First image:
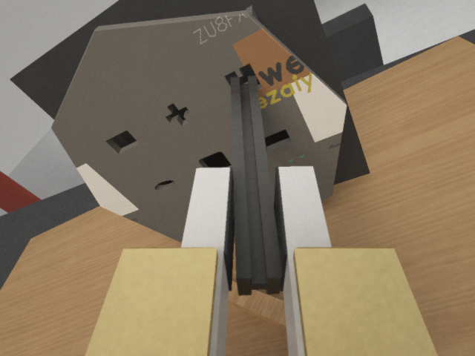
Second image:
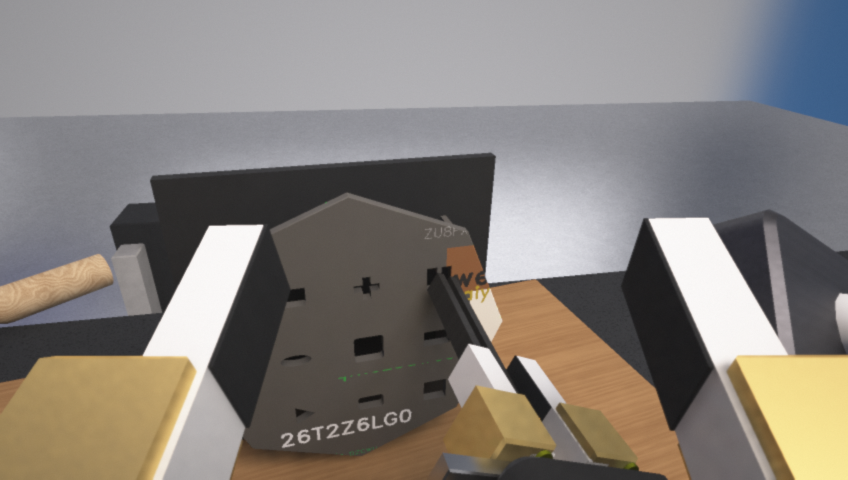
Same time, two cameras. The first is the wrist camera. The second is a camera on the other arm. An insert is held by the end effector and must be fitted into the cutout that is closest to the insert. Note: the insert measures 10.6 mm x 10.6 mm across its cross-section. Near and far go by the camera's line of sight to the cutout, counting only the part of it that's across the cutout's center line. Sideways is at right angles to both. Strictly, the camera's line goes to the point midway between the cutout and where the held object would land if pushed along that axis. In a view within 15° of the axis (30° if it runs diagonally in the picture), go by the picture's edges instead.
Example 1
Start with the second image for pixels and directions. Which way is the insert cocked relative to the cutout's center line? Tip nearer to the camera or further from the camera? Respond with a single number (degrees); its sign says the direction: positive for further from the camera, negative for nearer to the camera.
-6.2
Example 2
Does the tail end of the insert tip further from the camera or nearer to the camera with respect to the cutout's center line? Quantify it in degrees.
6.2 deg further
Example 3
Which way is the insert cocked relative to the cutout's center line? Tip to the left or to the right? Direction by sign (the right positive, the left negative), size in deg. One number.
3.1
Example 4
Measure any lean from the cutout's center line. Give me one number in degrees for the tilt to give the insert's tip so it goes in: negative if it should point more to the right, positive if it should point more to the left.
+3.1°
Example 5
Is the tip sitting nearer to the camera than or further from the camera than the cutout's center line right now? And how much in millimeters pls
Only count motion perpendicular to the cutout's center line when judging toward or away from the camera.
0 mm
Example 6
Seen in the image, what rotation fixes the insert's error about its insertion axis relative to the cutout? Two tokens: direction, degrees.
anticlockwise 25.7
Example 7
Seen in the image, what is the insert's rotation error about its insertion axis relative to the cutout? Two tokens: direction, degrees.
clockwise 25.7
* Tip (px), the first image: (243, 87)
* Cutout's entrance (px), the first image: (243, 82)
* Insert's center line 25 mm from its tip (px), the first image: (246, 125)
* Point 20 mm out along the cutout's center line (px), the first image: (242, 106)
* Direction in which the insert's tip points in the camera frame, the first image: [-0.03, -0.76, 0.65]
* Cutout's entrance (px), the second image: (439, 278)
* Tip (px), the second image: (441, 283)
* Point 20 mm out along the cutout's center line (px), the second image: (452, 301)
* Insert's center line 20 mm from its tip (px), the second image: (455, 310)
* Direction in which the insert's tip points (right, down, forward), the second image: [-0.28, -0.54, 0.79]
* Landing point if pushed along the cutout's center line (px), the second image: (439, 279)
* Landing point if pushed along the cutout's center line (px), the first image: (243, 83)
